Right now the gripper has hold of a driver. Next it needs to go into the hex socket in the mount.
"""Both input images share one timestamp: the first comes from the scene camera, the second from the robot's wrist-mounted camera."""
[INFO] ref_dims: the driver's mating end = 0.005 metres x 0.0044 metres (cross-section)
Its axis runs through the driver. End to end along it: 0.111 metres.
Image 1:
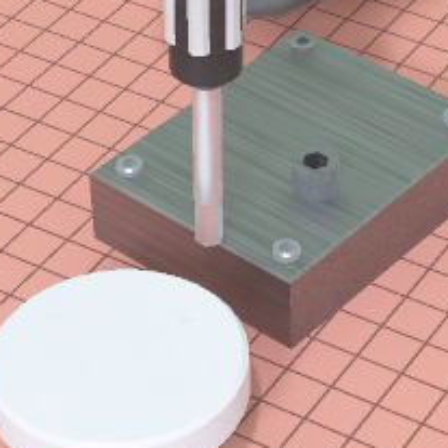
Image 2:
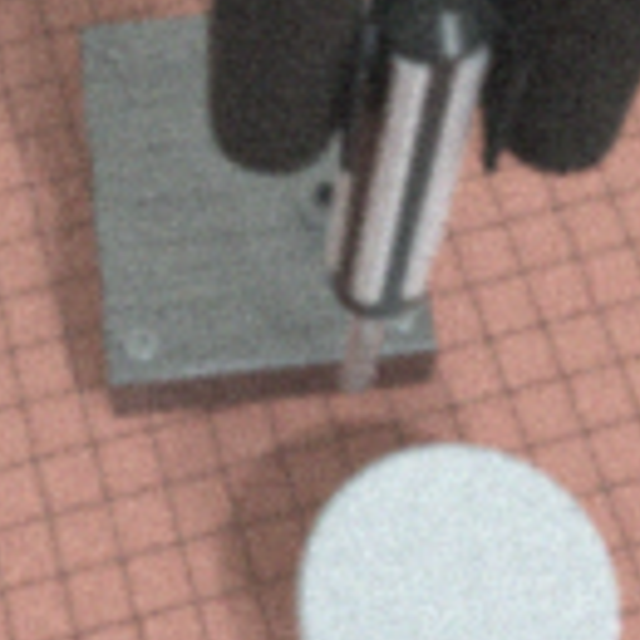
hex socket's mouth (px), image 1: (315, 160)
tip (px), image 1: (209, 239)
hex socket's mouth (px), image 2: (327, 196)
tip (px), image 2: (354, 379)
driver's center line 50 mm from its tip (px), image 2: (383, 241)
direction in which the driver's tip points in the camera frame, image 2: [0.00, 0.49, 0.87]
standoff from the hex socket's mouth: 0 mm
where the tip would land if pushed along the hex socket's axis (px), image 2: (354, 379)
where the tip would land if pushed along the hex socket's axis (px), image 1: (209, 240)
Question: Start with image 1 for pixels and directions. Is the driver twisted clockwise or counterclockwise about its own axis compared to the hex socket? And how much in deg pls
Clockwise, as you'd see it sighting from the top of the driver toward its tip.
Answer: Can't tell exactly from this view: somewhere between 25.0 deg clockwise and 6.0 deg counterclockwise. I'd look again from closer, or from another side.
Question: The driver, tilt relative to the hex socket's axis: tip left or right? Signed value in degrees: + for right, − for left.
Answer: -1.3
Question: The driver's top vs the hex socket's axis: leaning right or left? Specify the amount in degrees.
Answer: right, 1.3 deg
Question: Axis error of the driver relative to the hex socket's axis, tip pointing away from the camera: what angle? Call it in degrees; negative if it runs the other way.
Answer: 1.3
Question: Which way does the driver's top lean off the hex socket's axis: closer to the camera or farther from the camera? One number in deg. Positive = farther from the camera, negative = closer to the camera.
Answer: -1.3
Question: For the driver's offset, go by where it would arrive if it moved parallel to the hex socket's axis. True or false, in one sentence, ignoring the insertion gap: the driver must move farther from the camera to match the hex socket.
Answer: True, it must move farther from the camera.
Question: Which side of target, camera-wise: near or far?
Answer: Near.
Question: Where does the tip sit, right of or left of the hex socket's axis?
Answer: left
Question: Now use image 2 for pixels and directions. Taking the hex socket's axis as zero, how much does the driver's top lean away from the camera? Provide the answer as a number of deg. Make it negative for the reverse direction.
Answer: 0.3
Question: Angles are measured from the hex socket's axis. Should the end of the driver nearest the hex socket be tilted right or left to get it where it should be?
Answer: right
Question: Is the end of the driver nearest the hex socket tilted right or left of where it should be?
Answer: left
